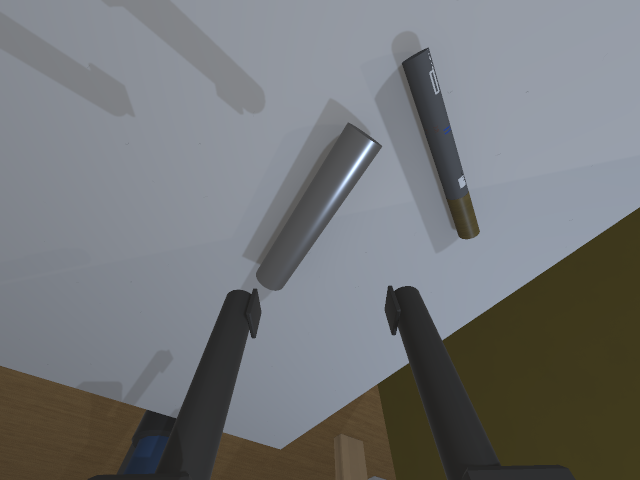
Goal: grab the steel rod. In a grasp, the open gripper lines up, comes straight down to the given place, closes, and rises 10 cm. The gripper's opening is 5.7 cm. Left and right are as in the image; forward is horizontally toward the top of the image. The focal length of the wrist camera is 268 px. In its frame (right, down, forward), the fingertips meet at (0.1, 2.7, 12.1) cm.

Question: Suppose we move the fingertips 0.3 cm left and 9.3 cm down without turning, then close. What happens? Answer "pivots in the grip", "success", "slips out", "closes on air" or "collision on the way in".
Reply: slips out

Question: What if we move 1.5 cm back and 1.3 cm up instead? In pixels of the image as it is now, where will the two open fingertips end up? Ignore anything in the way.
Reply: (258, 346) and (388, 343)

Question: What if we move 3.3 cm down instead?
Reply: (270, 257) and (372, 255)

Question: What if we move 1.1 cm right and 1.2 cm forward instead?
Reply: (281, 280) and (414, 277)

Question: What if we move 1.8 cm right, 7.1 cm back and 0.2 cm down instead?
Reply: (304, 385) and (399, 383)
